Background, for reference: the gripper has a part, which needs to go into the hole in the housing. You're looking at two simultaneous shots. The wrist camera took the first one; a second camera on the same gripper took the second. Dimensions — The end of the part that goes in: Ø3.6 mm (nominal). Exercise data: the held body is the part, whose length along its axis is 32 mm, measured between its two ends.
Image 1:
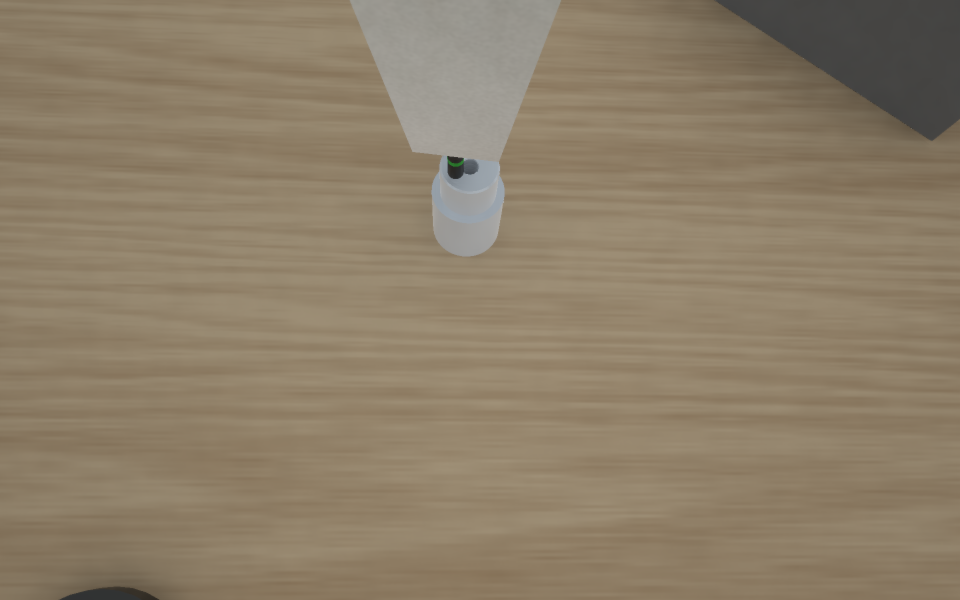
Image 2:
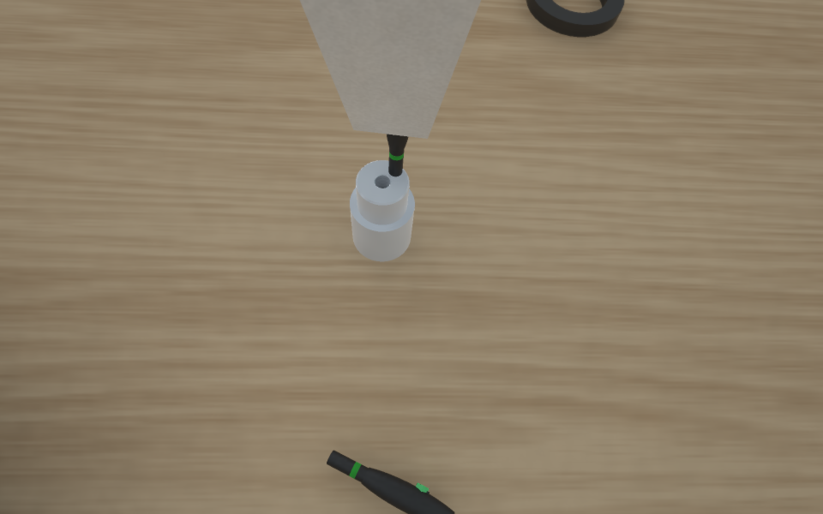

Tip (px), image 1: (455, 172)
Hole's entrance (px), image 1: (469, 166)
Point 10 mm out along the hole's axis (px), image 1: (471, 139)
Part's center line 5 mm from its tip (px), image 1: (455, 161)
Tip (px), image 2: (395, 171)
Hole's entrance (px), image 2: (382, 181)
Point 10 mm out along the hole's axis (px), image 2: (383, 157)
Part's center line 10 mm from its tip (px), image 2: (397, 143)
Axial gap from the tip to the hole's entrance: 1.1 mm
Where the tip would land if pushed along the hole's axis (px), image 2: (395, 174)
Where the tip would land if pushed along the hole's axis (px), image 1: (455, 174)

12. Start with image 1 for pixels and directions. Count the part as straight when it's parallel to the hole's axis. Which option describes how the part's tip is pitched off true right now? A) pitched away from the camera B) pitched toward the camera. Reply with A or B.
A

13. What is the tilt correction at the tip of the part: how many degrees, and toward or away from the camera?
6° toward the camera

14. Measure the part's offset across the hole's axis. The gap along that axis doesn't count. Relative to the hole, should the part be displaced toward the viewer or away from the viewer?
Away from the viewer

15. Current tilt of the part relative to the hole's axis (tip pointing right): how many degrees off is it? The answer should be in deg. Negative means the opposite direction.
0

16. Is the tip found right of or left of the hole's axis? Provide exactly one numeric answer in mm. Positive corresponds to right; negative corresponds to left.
-3.1
